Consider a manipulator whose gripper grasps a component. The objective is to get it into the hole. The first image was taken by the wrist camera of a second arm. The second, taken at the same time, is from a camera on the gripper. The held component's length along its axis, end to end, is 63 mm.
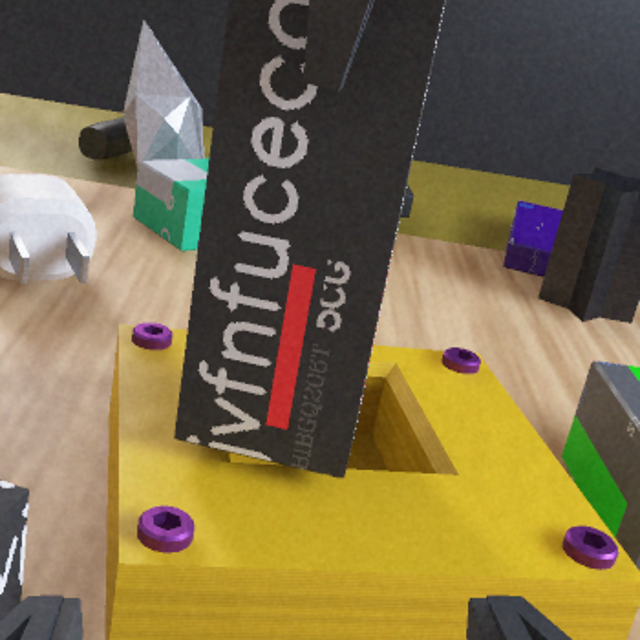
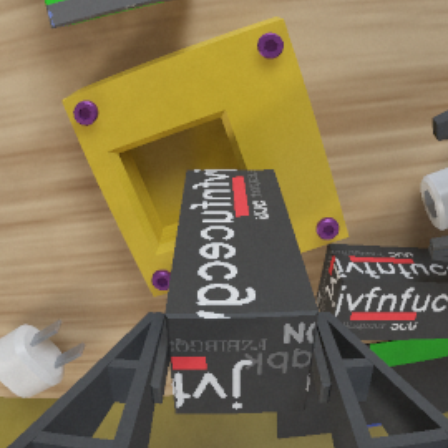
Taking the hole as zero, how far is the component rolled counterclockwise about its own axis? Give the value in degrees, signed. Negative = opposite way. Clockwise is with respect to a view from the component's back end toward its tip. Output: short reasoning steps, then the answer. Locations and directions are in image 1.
Across its tip, its midline runs from (199, 401) to (350, 436)
Matched to the hole, that would run from (196, 414) to (348, 423)
So it's rolled about 19° clockwise
Final answer: -19
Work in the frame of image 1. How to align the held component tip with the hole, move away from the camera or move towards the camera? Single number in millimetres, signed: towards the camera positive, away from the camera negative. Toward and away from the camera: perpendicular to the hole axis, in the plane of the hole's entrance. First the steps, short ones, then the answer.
Image 1: tip at (273, 418), hole at (319, 406)
Image 2: tip at (230, 208), hole at (187, 187)
Let g be the gap along the axis, d the offset away from image 1's camera, and s the offset to the right in image 1
s ≈ -6.3 mm
In image 1 it looks -3.2 mm out along the axis: 0.88 g + 0.47 d + 0.01 s = -3.2
In image 2 it looks 12.6 mm across the axis (right is positive): -0.96 d - 0.26 s = 12.6
Solving: g = 2.5 mm, d = -11.4 mm
Final answer: -11.4
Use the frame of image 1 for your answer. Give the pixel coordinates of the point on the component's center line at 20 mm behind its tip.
(295, 292)
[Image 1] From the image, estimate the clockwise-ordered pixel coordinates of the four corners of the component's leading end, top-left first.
(217, 368), (358, 400), (340, 478), (177, 440)
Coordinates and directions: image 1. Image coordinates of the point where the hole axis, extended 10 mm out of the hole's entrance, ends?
(330, 348)
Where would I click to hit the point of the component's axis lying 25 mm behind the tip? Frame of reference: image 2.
(233, 255)
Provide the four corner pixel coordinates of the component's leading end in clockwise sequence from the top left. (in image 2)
(188, 171), (272, 170), (269, 243), (191, 244)
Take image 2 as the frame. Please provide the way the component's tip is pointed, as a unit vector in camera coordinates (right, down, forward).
[-0.03, -0.34, 0.94]
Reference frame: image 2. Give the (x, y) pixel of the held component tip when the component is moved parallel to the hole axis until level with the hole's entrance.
(230, 205)
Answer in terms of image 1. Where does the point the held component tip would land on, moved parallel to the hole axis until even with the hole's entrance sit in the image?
(271, 434)
